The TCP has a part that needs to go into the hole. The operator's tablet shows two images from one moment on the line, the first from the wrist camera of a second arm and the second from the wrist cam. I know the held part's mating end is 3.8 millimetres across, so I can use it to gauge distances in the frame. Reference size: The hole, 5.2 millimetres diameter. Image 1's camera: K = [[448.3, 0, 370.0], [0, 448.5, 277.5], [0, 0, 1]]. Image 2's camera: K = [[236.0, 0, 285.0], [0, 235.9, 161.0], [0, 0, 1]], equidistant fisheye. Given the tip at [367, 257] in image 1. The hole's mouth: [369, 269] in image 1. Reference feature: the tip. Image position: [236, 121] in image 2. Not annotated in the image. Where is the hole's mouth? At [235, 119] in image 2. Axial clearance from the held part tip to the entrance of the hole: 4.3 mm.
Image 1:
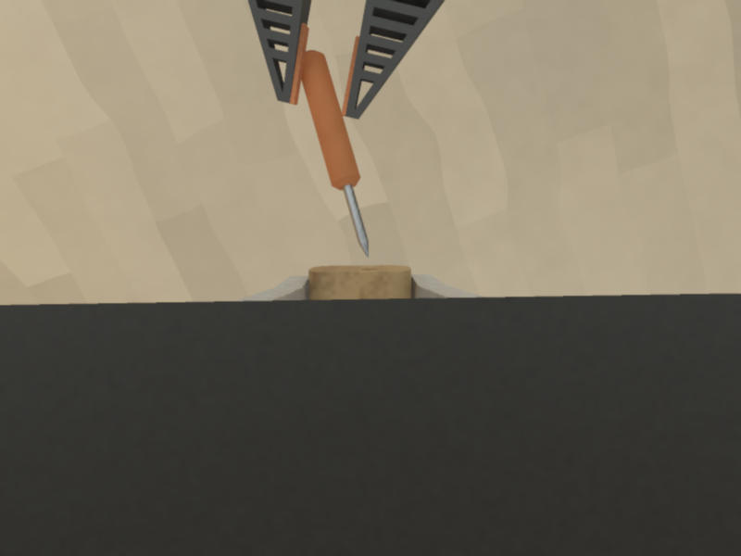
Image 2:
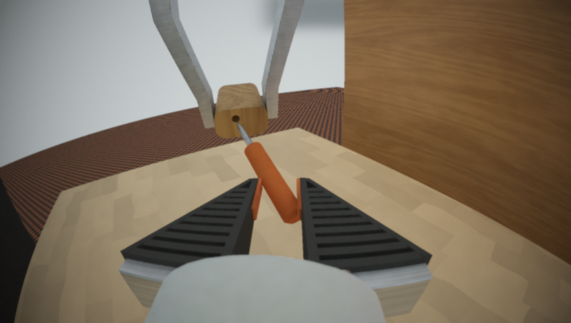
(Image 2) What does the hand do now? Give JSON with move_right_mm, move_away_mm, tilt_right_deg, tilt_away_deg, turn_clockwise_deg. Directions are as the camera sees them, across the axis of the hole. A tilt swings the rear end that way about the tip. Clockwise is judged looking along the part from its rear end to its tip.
{"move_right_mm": -0.6, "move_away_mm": 0.0, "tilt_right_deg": -16, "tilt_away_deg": -13, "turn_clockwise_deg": 0}
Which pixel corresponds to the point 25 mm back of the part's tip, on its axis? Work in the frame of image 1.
[348, 190]
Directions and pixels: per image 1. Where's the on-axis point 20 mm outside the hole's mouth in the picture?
[369, 211]
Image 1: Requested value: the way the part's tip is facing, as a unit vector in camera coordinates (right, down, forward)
[0.28, 0.96, -0.10]
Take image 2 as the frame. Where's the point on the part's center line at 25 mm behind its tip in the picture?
[251, 145]
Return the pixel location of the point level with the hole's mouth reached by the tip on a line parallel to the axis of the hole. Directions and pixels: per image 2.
[236, 119]
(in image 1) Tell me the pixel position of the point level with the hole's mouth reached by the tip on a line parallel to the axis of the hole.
[368, 269]
